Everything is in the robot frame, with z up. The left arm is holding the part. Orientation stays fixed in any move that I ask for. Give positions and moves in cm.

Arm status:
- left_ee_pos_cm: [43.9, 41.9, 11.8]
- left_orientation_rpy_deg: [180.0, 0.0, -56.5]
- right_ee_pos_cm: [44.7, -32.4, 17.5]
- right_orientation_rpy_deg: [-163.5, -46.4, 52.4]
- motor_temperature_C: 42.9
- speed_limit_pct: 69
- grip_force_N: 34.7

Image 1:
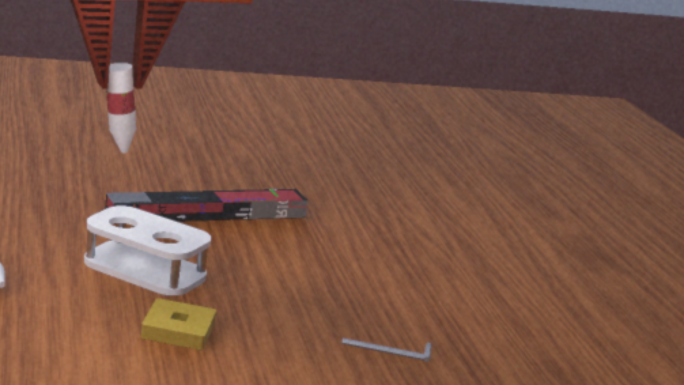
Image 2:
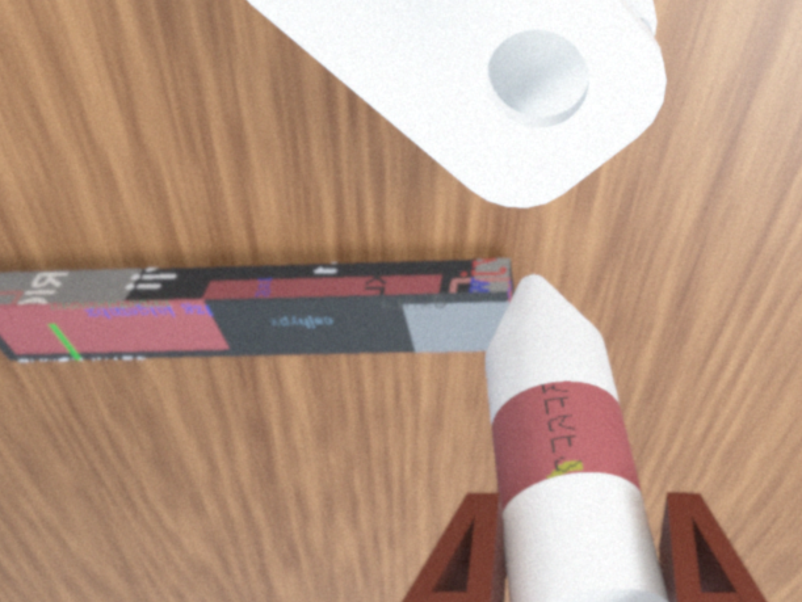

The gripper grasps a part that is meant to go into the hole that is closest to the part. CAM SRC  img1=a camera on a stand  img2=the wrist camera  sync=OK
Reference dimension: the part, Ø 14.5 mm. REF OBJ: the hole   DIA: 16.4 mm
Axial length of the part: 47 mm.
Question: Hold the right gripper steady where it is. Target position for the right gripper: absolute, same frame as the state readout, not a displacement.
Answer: [44.7, -32.4, 17.5]
